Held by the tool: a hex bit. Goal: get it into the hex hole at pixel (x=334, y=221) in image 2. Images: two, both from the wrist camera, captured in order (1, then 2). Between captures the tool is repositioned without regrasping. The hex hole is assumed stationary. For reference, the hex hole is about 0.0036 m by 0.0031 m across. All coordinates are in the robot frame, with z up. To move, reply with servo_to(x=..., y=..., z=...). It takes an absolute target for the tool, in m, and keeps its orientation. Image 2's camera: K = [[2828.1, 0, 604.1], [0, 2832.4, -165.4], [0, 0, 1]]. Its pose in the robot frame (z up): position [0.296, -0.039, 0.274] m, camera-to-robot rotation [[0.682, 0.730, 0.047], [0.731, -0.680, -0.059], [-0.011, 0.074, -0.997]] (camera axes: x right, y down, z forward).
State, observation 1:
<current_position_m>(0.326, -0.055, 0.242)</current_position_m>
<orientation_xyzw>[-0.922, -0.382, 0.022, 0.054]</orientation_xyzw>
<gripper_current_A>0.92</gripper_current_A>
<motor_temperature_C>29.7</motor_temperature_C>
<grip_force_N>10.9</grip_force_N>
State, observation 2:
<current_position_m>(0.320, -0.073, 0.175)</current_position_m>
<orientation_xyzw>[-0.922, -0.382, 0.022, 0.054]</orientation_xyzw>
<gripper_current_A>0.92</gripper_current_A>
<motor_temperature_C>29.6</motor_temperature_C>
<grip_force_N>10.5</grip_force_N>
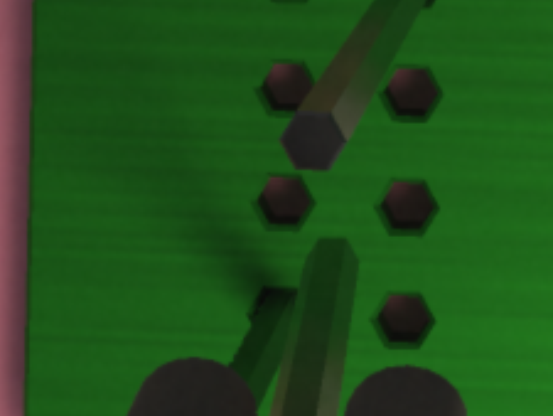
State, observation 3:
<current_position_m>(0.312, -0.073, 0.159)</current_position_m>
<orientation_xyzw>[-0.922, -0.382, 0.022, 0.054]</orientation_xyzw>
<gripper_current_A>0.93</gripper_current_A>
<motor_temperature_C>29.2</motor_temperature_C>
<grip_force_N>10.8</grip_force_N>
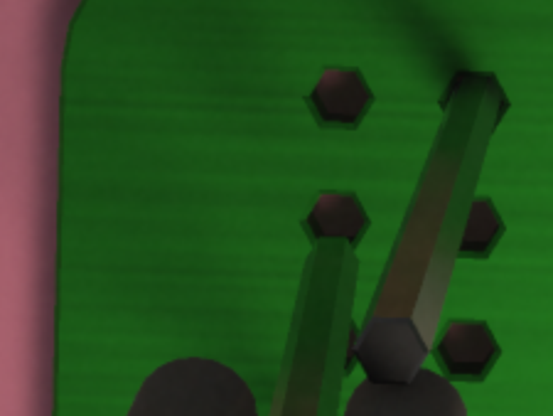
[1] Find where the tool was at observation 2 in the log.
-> (0.320, -0.073, 0.175)

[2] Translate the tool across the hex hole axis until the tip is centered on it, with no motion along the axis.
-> servo_to(x=0.311, y=-0.074, z=0.159)
